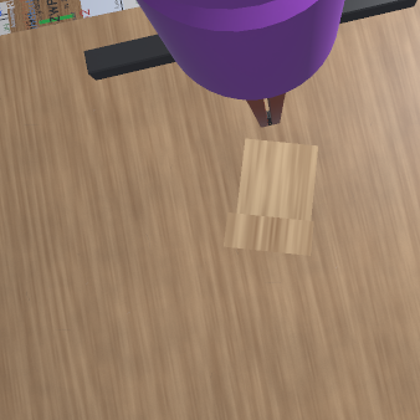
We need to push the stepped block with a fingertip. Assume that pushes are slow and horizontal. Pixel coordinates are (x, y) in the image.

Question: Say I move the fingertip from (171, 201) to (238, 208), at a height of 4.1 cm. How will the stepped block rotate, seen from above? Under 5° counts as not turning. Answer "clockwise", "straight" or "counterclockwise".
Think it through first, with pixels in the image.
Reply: In the image, it goes mostly right.
The center of mass is at (273, 213).
The push's line passes through the center of mass.
Pushing right, through the center of mass, slides it with almost no turn.
Answer: straight
